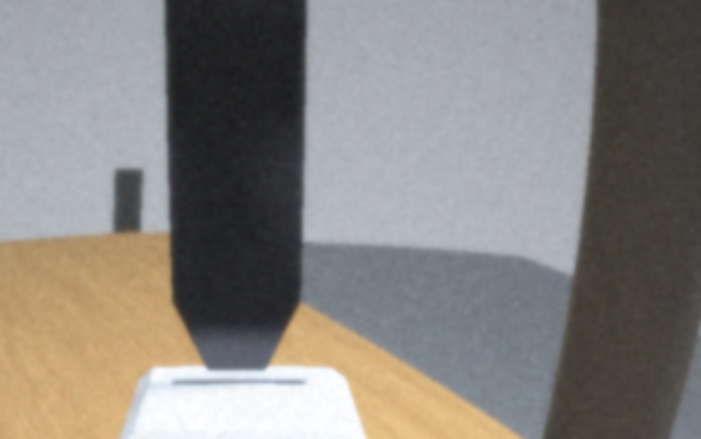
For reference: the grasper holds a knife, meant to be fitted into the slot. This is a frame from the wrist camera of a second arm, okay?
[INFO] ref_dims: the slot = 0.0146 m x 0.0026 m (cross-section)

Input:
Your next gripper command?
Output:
It's lined up and straight, so slide it straight in.
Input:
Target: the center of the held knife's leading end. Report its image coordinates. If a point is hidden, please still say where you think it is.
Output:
(236, 370)
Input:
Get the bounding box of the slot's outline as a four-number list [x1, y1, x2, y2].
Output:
[168, 375, 304, 384]
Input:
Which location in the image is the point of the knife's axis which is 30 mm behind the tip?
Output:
(235, 91)
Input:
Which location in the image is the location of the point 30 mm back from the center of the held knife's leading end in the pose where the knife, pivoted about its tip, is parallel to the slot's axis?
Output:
(235, 91)
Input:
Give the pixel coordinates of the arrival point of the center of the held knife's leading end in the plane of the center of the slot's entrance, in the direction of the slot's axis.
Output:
(236, 379)
